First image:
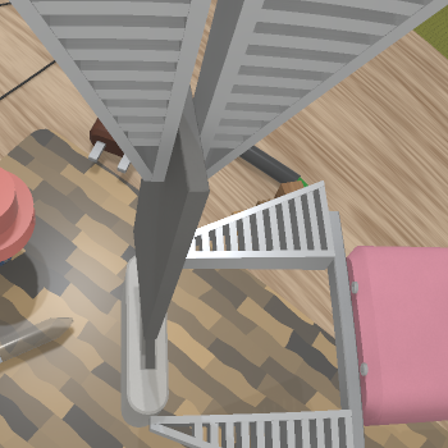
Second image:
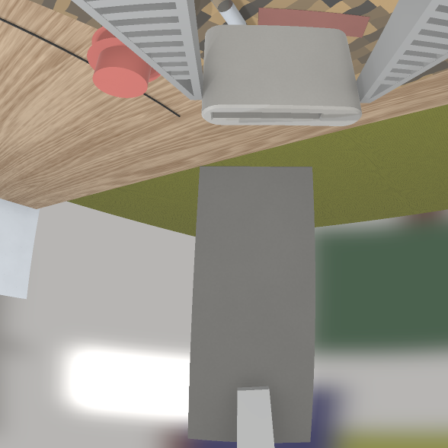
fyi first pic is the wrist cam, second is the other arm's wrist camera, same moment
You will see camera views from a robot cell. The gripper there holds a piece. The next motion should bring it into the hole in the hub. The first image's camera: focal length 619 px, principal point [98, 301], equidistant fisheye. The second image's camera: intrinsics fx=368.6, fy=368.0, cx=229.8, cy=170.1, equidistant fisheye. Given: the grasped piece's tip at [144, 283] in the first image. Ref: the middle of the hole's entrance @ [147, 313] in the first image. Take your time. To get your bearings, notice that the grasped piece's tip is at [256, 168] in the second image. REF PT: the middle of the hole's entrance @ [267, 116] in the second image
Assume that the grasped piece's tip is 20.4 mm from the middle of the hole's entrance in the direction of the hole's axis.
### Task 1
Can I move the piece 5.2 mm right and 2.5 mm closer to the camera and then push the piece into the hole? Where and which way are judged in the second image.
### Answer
No. Turn the piece 4.3° clockwise, as seen from its tail end. Then make that move, and guide it straight in.
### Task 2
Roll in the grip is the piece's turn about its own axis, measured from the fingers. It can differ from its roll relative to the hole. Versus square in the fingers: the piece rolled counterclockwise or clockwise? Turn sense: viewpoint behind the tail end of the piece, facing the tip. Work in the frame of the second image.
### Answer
Counterclockwise
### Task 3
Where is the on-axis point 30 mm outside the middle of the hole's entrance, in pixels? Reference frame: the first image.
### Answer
[156, 287]
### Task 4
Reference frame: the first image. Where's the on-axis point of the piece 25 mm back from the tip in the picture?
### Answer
[151, 254]
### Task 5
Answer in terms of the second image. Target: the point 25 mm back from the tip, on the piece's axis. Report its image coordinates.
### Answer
[255, 234]
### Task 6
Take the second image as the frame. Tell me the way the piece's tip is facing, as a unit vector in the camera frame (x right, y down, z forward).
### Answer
[0.03, -0.94, 0.35]
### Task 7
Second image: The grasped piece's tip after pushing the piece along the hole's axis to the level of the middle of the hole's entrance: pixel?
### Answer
[254, 120]
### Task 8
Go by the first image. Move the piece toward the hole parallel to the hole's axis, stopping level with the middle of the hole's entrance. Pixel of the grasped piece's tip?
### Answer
[139, 301]
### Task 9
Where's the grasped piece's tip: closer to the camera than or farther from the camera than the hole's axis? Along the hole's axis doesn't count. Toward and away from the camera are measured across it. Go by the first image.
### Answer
Farther
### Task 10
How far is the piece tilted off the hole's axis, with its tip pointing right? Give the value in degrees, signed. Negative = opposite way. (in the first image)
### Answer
0.5
